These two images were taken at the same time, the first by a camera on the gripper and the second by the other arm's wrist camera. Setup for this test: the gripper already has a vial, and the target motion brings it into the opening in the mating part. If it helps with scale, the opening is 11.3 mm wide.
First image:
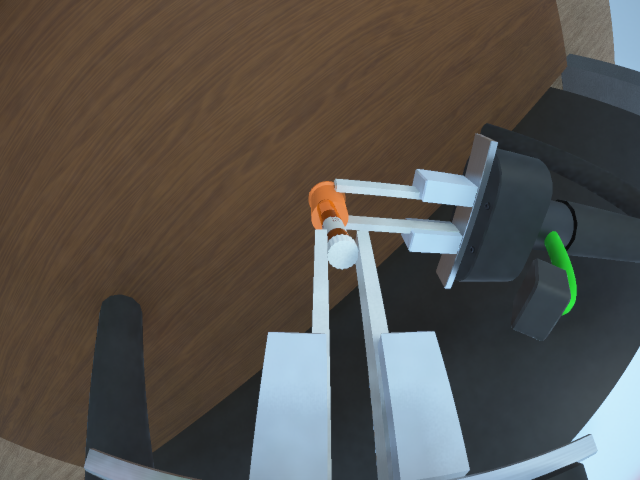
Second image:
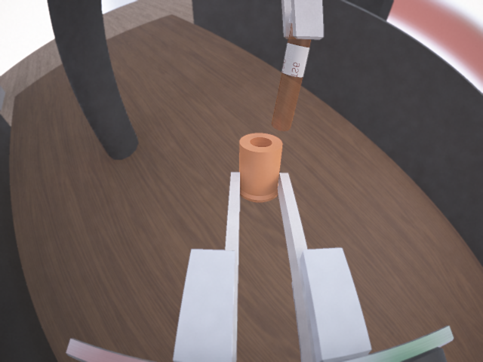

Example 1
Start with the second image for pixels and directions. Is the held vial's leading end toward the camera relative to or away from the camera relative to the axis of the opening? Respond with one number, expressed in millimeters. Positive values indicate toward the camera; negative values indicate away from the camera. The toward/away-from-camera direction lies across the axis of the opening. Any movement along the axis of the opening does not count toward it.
-5.3

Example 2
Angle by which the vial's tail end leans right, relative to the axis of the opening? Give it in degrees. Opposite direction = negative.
+6.9

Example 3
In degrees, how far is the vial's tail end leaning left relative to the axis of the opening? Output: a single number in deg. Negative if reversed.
-6.9

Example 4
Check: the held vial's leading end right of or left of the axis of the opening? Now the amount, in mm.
Right, 9.4 mm

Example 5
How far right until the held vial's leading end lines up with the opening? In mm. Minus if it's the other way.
-9.4

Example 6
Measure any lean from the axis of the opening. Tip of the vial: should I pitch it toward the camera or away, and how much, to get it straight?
Toward, 1.9°

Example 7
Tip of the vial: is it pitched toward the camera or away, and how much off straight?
Away, 1.9°

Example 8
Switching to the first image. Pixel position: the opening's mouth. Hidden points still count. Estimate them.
(330, 218)

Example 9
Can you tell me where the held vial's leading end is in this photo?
(325, 207)

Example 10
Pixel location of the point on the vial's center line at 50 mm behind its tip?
(340, 246)

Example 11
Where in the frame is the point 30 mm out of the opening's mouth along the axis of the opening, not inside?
(334, 245)

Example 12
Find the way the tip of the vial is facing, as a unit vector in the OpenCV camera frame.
[-0.10, -0.41, 0.91]

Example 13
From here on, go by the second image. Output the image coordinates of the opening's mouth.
(261, 142)

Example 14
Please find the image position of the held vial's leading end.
(280, 127)

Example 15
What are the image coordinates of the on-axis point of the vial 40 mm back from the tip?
(297, 50)

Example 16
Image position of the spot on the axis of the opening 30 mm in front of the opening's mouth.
(264, 84)

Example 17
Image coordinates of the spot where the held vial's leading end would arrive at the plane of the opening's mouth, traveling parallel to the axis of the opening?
(279, 139)

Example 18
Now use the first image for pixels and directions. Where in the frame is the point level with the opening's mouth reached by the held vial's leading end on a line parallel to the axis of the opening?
(324, 202)
